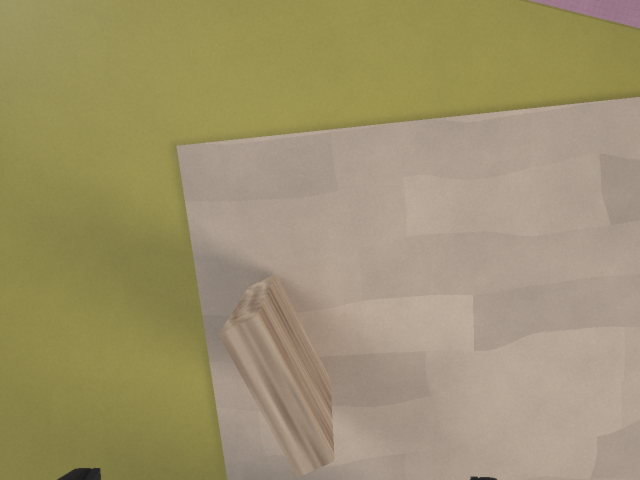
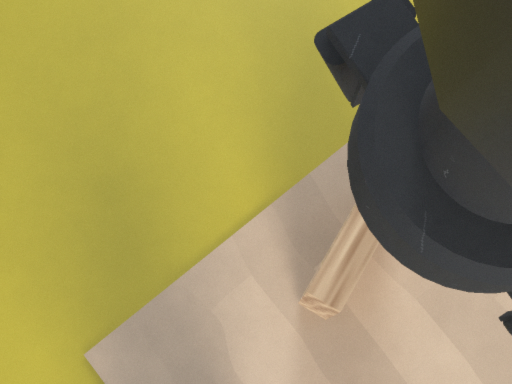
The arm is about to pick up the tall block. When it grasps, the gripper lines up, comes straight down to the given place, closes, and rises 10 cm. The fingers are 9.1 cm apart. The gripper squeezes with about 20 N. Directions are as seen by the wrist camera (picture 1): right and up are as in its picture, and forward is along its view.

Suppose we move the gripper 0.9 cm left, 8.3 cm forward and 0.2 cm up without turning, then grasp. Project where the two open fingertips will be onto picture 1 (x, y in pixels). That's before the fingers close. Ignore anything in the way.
[178, 366] and [382, 370]

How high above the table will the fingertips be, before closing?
4.6 cm

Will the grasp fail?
No
